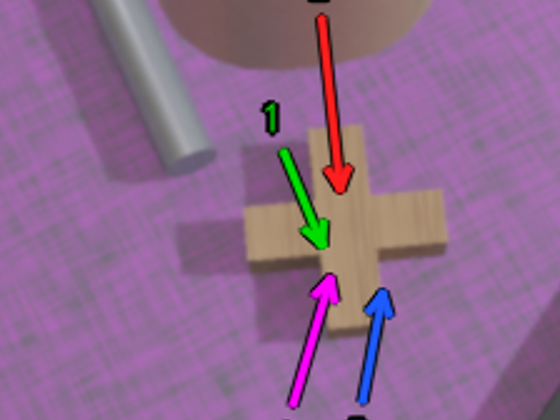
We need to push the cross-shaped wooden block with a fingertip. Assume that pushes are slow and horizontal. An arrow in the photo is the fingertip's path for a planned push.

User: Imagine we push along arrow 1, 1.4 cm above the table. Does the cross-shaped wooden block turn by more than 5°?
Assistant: Yes
